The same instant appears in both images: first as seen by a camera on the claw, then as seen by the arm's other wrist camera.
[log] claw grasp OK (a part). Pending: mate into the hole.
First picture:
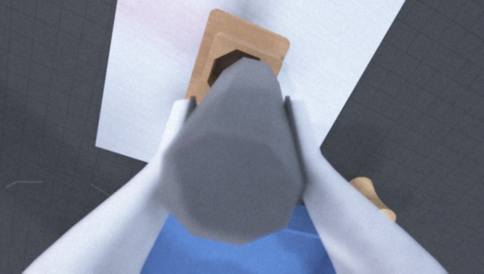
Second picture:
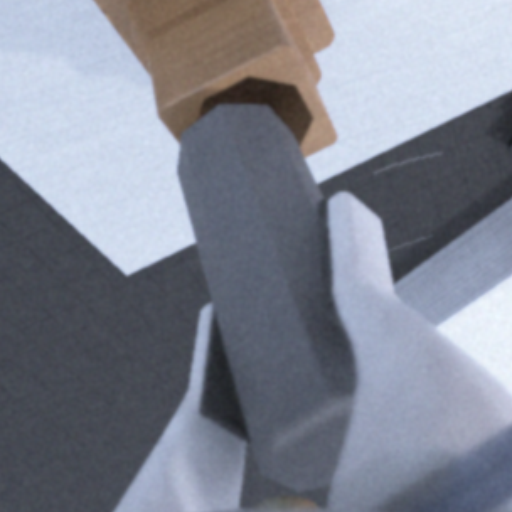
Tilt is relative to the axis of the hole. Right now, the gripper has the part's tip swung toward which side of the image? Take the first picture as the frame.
Right
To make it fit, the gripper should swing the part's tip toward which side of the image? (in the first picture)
Left
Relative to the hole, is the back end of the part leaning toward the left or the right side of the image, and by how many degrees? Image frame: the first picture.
Toward the left side, 4 degrees
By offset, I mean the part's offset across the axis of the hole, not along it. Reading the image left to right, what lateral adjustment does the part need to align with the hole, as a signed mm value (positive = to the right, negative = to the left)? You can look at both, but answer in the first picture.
-4 mm
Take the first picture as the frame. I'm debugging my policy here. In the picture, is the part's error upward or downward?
Downward
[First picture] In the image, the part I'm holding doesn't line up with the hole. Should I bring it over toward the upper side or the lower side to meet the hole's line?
upper
